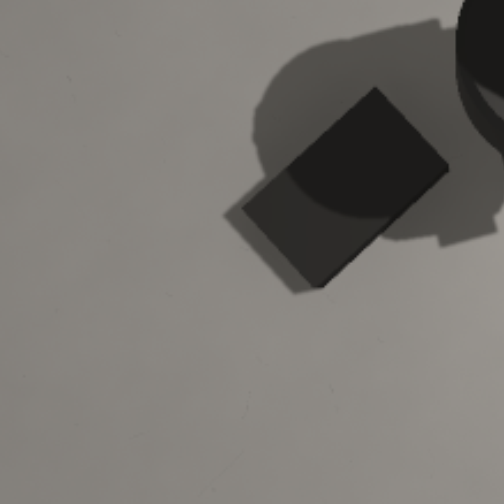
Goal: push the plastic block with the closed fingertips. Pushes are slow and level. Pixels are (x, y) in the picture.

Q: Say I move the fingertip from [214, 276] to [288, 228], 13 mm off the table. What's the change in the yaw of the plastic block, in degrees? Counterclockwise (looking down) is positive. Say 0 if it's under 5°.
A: 0
